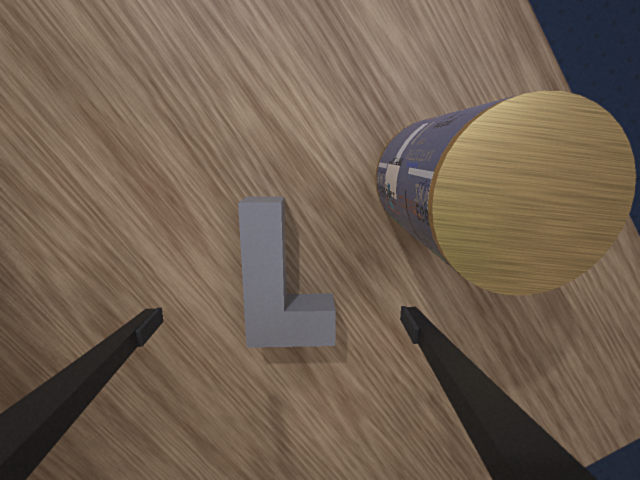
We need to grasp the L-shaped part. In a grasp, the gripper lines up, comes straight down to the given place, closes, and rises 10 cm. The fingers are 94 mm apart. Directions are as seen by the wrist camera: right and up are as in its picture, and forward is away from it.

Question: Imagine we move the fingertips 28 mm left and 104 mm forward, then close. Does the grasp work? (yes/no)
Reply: yes

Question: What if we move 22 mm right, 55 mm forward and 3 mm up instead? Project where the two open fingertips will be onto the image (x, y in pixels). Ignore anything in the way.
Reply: [247, 287] and [416, 286]

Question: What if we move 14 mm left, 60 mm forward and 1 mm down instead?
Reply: [186, 293] and [351, 292]
